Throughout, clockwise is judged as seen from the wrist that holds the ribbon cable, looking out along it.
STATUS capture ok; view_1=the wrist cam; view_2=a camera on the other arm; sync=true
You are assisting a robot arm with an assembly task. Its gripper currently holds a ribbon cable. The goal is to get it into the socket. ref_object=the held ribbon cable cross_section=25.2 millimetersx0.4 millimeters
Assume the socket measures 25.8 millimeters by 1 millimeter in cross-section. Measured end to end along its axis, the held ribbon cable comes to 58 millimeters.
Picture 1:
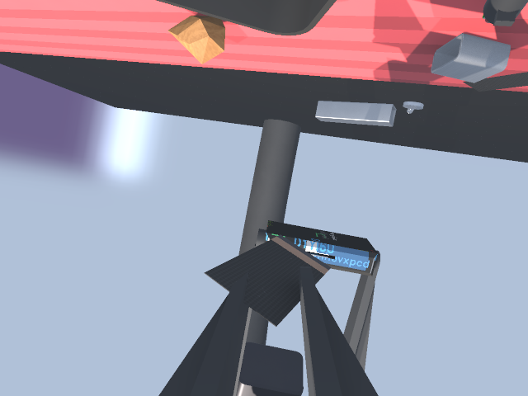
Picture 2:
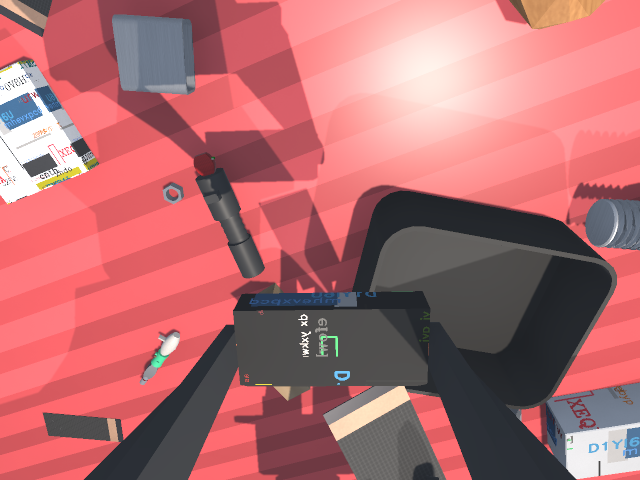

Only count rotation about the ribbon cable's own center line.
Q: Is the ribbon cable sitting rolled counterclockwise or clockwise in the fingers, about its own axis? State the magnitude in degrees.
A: Clockwise, 29 degrees

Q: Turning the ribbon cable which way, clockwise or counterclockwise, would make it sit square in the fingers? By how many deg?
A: Counterclockwise, 29 degrees

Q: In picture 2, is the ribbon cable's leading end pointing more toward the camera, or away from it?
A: Toward
